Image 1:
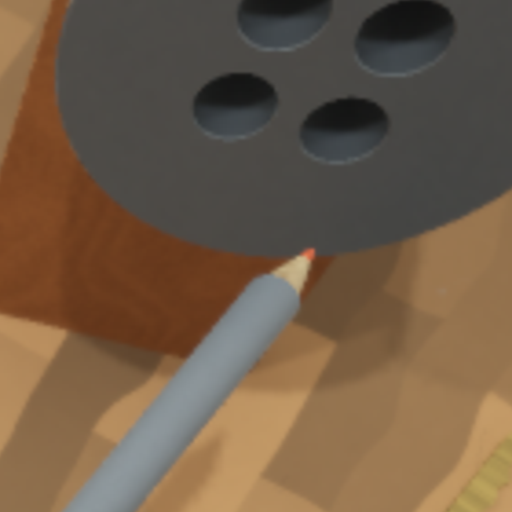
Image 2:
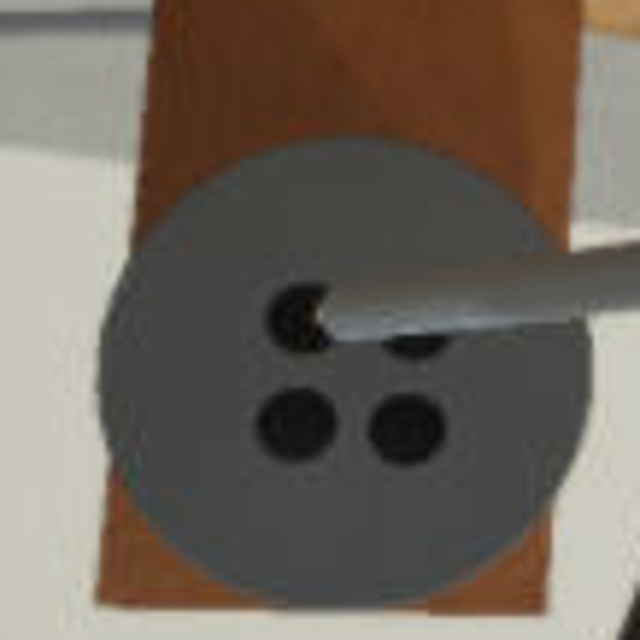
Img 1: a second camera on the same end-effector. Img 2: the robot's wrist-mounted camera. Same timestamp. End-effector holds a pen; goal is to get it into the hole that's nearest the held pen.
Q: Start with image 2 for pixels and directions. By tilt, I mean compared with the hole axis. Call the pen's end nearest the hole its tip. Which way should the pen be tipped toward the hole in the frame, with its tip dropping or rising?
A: dropping
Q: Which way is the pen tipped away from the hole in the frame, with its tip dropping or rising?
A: rising
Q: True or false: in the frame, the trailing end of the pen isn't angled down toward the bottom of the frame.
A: False
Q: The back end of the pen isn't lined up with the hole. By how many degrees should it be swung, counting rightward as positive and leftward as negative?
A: -23°
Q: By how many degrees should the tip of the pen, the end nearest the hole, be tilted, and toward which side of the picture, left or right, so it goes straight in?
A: 23° to the right
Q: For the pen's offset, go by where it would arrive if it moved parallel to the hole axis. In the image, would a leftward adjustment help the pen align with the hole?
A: Yes
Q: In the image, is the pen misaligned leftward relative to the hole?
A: No
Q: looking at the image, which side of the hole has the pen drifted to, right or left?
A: right
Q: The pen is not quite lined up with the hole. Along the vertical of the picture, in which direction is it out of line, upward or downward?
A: Downward
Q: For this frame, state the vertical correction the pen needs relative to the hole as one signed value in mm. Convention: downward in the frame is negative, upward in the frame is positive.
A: +2.5 mm
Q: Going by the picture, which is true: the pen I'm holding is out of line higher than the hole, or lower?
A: lower
